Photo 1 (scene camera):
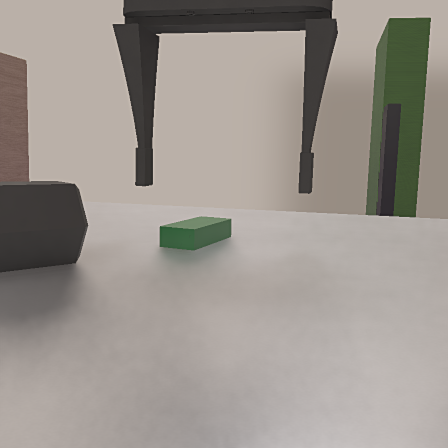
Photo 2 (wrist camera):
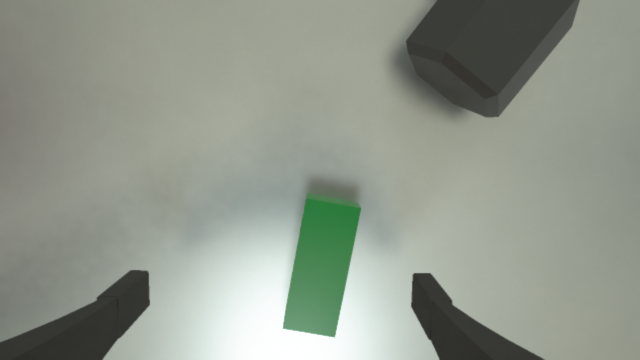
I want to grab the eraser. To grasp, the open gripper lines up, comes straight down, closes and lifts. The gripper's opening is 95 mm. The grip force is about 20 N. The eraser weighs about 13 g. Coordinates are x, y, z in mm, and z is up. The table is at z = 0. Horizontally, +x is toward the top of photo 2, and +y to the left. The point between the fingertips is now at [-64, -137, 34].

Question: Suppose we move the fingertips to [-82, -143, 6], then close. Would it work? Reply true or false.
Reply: true
